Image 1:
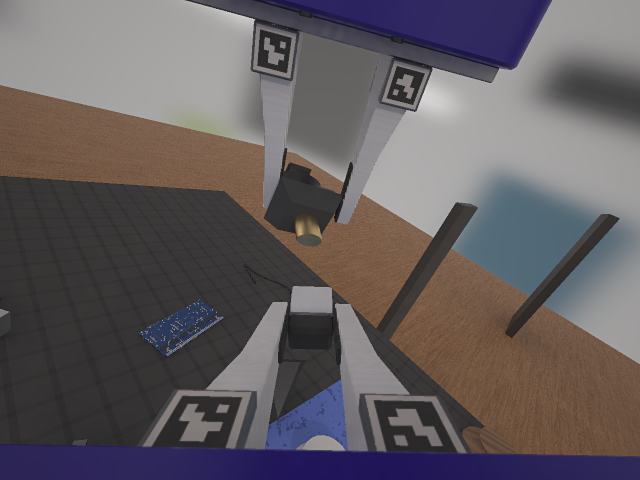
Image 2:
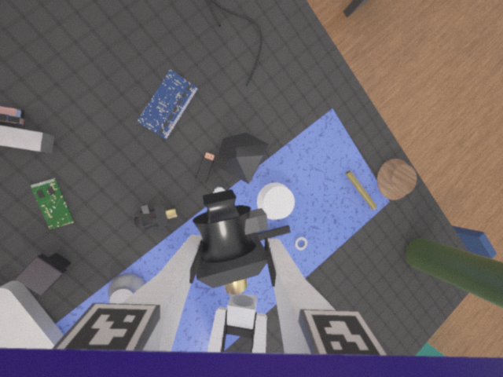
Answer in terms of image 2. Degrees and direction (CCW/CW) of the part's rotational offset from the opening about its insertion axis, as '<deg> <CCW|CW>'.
22 CCW

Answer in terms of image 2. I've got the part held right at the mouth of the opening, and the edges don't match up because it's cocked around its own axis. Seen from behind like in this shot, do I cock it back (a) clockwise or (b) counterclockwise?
a

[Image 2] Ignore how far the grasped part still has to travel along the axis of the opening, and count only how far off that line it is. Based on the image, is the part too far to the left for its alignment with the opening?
Yes

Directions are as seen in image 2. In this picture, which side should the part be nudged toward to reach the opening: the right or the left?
It should be nudged toward the right.

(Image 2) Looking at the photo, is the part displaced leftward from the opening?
Yes

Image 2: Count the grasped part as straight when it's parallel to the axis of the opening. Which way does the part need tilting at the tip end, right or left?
Left

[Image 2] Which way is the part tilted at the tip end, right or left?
Right

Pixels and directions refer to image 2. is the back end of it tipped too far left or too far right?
left

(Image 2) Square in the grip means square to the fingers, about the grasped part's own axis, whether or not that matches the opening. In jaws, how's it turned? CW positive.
-13°

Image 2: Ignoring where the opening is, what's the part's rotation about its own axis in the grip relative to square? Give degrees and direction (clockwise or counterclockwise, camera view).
13° counterclockwise

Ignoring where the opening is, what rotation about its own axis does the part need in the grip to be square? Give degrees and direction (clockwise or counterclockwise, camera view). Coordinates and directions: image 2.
13° clockwise

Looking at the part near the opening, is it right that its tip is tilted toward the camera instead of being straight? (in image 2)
No

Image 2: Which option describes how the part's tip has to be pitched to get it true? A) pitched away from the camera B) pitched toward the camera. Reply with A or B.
B

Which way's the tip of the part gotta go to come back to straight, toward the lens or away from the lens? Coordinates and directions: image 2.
Toward

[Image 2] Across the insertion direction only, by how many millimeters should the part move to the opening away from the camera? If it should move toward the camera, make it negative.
+17.2 mm
